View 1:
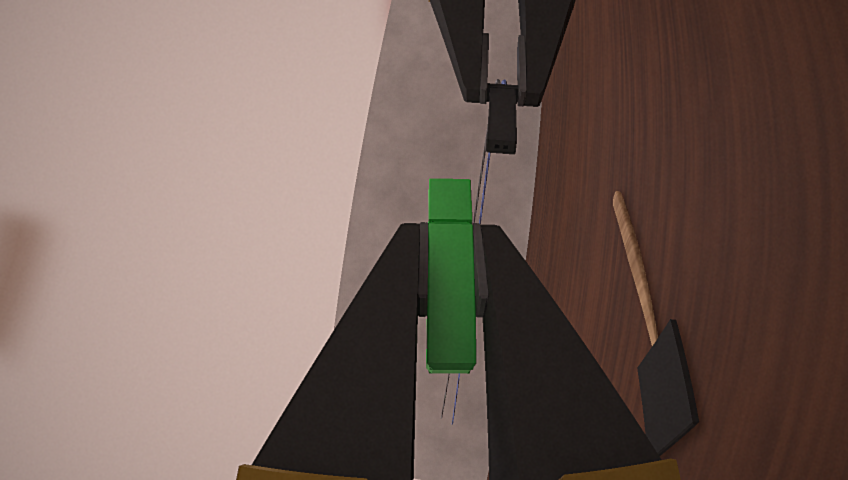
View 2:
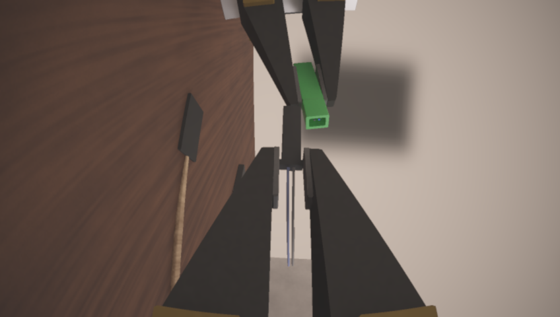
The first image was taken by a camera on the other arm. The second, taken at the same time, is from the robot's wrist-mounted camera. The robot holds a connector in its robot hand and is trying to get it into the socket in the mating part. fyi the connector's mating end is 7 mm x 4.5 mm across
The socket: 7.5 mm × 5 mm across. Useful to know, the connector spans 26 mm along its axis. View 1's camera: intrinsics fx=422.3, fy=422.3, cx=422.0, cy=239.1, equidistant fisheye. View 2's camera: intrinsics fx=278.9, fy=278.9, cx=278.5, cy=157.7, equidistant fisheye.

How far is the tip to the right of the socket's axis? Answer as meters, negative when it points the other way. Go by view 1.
0.0131

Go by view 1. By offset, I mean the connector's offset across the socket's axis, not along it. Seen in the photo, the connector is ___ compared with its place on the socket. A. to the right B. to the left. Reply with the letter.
A

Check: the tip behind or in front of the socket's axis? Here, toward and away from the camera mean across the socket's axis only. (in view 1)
In front

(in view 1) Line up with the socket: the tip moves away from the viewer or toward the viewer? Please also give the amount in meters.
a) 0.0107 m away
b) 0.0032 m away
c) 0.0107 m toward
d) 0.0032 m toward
a

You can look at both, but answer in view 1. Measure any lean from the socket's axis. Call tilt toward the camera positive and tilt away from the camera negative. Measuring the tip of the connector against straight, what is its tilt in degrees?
+14°

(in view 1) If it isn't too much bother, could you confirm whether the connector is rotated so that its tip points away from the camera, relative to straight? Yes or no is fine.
No

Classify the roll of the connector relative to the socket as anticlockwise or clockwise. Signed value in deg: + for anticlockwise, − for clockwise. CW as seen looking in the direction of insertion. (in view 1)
-4

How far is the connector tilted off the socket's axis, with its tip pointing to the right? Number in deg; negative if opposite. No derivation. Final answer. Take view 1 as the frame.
-6

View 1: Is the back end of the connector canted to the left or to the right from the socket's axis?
Right
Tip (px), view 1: (501, 146)
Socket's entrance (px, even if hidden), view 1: (449, 187)
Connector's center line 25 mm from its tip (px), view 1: (502, 92)
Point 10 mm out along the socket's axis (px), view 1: (448, 155)
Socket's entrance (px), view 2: (317, 122)
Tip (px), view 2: (291, 108)
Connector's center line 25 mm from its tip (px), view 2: (290, 166)
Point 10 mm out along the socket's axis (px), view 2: (321, 138)
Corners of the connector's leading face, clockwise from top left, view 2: (283, 105), (301, 105), (300, 112), (282, 111)
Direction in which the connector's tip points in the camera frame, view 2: [0.04, -0.90, 0.43]
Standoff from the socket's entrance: 0.0035 m
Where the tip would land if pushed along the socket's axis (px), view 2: (290, 103)
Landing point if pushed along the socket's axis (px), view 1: (502, 158)
